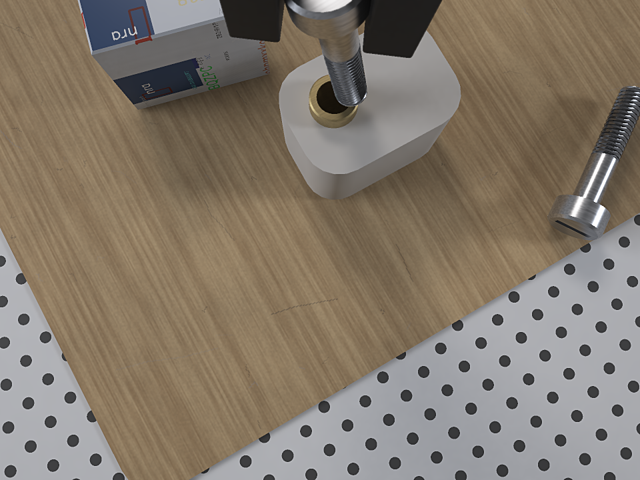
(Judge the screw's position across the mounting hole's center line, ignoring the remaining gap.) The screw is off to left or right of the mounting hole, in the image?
Right

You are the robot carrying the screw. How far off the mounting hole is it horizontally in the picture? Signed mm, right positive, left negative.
+3.9 mm

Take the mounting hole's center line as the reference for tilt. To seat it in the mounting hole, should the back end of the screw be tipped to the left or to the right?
right

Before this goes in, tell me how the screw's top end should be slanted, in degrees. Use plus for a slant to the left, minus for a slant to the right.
-9°

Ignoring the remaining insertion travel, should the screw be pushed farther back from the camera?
No.

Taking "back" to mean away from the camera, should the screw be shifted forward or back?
forward

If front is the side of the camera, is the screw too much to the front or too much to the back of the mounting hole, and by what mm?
Too much to the back, 1.5 mm.
